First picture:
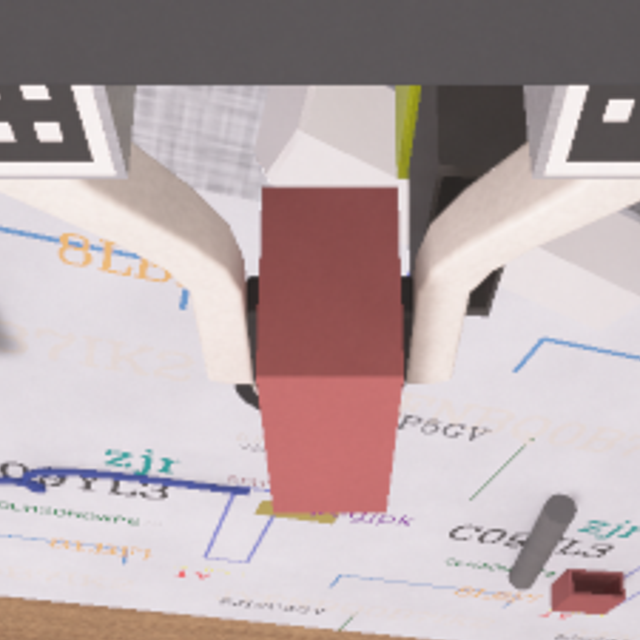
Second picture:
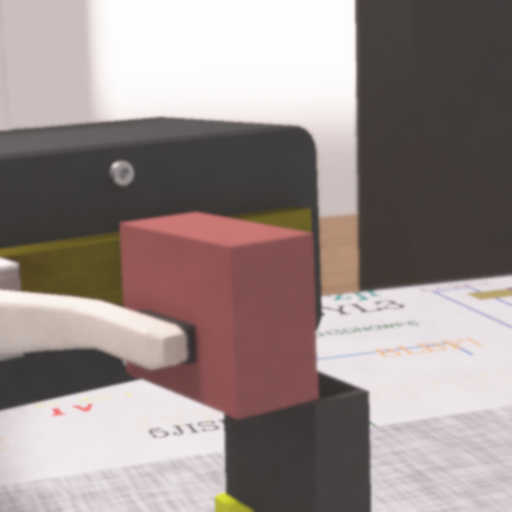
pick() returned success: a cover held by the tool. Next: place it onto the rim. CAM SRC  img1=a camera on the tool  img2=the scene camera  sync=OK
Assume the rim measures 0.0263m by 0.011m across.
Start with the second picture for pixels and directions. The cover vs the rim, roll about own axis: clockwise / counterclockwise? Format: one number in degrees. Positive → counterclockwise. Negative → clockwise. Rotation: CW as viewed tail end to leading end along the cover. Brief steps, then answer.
Across its leading end, its midline runs from (178, 395) to (256, 377)
Matched to the rim, that would run from (177, 395) to (257, 377)
So it's rolled about 2° counterclockwise
Final answer: 2
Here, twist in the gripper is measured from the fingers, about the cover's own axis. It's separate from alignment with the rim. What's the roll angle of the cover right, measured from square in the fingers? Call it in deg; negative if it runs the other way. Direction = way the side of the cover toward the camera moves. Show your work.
Across its leading end, its midline runs from (178, 395) to (256, 377)
Square in the fingers, that would run from (178, 395) to (256, 377)
So it's rolled about 0°
Final answer: 0
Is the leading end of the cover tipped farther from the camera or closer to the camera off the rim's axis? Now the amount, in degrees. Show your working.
If it were straight, the cover would be seen about 72° from end-on
It's seen about 73° from end-on
Its tail end leans 73 - 72 = 1° farther from the camera, so its leading end points closer to the camera
Final answer: closer, 1°
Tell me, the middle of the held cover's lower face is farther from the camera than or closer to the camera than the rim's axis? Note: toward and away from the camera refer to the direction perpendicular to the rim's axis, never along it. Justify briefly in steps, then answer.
The second picture: leading end at (218, 386), rim at (292, 376)
The first picture: leading end at (329, 278), rim at (466, 249)
Let g be the gap along the axis, d the offset away from the second picture's camera, and s the offset to the right in the second picture
s ≈ -12.1 mm
In the second picture it looks -1.5 mm out along the axis: 0.95 g + 0.31 d + 0.01 s = -1.5
In the first picture it looks -17.3 mm across the axis (right is positive): 0.73 d + 0.69 s = -17.3
Solving: g = 2.5 mm, d = -12.3 mm
Final answer: closer
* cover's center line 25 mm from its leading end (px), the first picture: (329, 451)
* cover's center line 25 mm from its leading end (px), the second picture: (211, 229)
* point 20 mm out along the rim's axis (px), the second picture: (289, 259)
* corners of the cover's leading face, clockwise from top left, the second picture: (126, 374), (202, 358), (318, 399), (237, 420)
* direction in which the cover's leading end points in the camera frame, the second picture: [0.05, 1.00, 0.08]
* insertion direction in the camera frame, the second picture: [0.04, 0.99, 0.11]
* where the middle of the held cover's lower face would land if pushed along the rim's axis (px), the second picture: (218, 401)
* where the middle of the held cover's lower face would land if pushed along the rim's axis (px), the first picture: (330, 262)
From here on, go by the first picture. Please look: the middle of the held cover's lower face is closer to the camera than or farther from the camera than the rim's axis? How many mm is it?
farther, 1.3 mm
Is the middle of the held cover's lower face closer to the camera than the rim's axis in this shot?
no
